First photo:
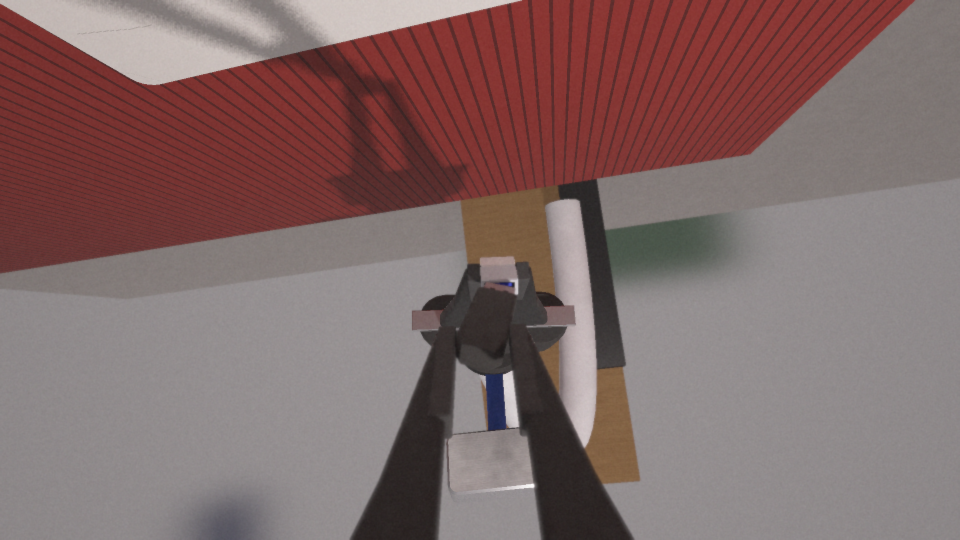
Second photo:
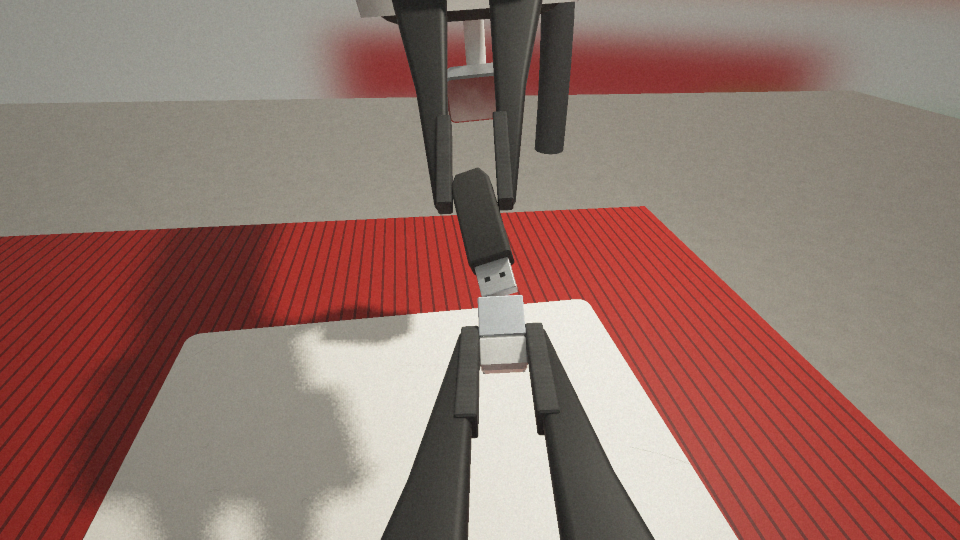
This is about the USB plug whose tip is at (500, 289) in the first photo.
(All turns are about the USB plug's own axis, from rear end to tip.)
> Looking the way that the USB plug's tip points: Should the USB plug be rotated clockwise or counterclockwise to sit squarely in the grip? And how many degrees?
Counterclockwise, 11°
